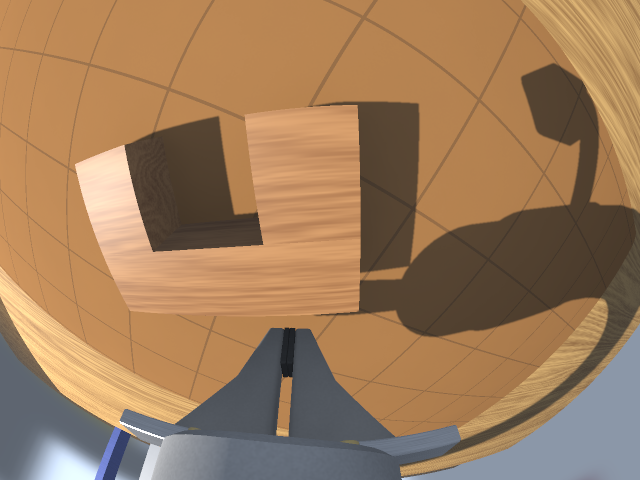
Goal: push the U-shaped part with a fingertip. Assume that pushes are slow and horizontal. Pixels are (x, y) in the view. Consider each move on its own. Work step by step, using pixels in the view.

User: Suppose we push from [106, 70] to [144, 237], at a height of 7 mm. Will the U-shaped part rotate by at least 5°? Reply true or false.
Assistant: Center of mass: [214, 233]
Looking along the push, its line passes 36 mm right of the center of mass.
Pushing on the right turns it counterclockwise.
Answer: true

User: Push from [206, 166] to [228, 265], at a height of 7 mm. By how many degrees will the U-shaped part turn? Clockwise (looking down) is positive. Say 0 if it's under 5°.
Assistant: Center of mass: [214, 233]
The line of the push goes through the center of mass.
That leaves almost no lever to turn it.
Answer: 0

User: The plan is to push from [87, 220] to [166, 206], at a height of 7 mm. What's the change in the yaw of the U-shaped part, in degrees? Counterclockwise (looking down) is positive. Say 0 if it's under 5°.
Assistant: Center of mass: [214, 233]
Looking along the push, its line passes 10 mm left of the center of mass.
Pushing on the left turns it clockwise.
Answer: -9
